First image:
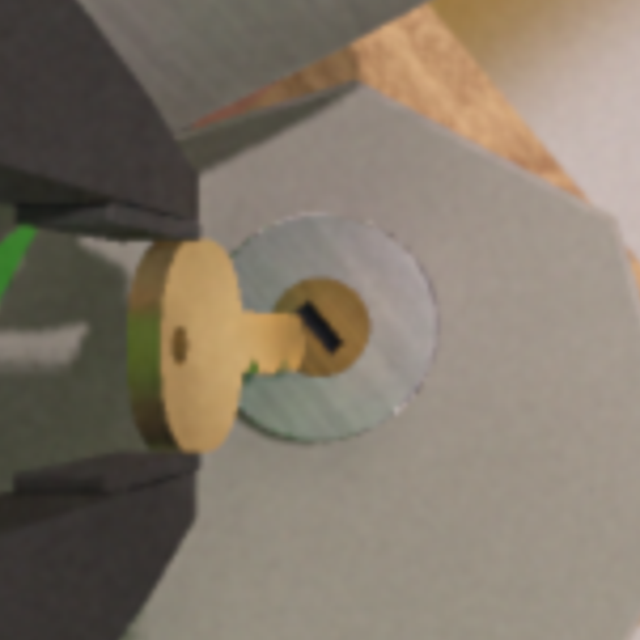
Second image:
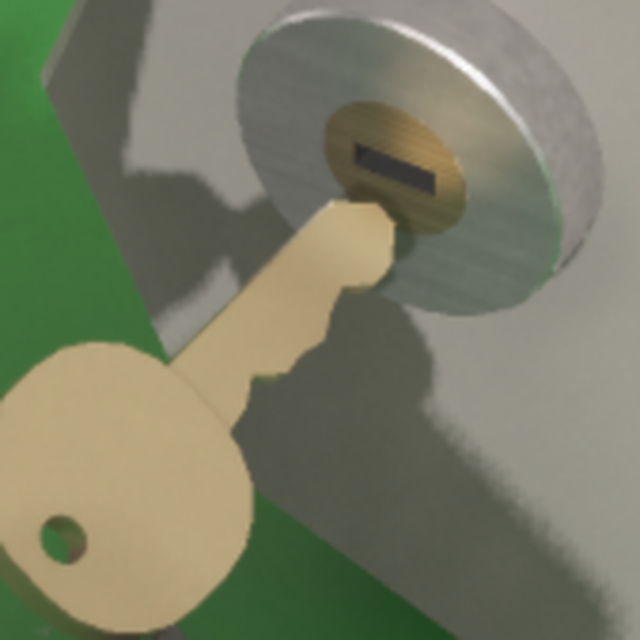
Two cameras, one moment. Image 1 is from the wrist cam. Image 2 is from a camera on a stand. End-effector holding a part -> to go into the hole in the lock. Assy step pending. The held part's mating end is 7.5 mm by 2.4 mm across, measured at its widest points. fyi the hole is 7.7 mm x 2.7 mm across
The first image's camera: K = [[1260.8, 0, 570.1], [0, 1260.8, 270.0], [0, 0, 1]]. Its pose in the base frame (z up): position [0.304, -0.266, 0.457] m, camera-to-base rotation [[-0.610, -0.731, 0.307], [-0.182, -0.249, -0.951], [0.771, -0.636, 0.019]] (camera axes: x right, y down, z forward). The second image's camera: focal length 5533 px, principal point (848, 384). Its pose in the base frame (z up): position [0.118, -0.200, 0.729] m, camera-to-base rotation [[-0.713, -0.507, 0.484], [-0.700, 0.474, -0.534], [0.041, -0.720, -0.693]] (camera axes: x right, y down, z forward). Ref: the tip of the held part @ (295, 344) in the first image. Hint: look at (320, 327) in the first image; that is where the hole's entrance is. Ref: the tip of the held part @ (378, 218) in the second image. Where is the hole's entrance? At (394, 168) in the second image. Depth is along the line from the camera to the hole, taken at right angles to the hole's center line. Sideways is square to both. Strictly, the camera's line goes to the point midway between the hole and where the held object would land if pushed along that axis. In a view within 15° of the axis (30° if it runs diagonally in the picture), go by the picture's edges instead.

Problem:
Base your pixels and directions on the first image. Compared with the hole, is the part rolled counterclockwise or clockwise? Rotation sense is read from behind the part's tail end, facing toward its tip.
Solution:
clockwise
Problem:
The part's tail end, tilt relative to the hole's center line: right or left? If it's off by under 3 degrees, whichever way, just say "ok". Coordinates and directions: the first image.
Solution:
left
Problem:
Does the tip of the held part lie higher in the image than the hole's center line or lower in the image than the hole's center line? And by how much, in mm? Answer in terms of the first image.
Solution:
2.2 mm lower
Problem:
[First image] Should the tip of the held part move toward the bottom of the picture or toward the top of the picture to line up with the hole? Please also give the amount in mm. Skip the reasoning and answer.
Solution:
2.2 mm up
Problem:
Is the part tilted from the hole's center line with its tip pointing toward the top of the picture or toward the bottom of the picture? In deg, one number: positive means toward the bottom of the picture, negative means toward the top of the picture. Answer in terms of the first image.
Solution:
2
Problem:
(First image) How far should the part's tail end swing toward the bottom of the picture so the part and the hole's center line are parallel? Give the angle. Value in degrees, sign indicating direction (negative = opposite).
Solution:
2
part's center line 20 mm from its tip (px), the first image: (243, 344)
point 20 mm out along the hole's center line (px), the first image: (287, 331)
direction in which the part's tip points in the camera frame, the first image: [0.09, 0.05, 0.99]
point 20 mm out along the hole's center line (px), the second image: (265, 314)
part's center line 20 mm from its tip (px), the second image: (231, 367)
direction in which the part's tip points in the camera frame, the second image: [0.53, -0.61, 0.59]
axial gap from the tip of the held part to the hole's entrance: 2.6 mm
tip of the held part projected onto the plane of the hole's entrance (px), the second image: (394, 200)
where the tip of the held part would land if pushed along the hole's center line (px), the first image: (299, 343)
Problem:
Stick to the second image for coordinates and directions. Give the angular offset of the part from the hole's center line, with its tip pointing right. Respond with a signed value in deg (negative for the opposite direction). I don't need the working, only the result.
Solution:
3
